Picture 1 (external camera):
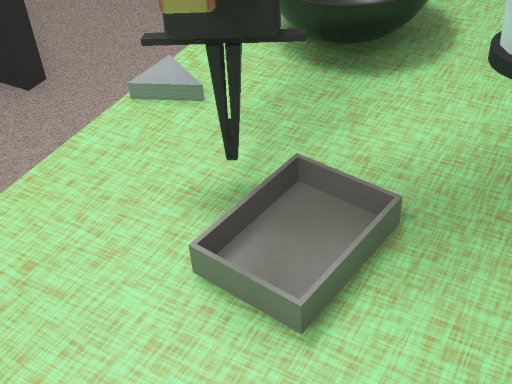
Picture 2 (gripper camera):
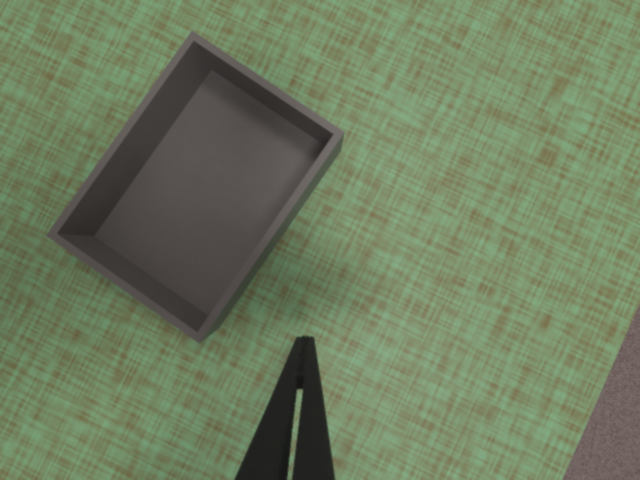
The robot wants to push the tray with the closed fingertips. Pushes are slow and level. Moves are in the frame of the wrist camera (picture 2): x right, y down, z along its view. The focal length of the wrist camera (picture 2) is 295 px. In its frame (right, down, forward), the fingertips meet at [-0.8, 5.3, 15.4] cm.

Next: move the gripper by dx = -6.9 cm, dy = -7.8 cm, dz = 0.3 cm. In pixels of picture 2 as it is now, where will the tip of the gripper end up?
[176, 192]

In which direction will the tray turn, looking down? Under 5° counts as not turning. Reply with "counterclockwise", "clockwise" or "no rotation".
clockwise
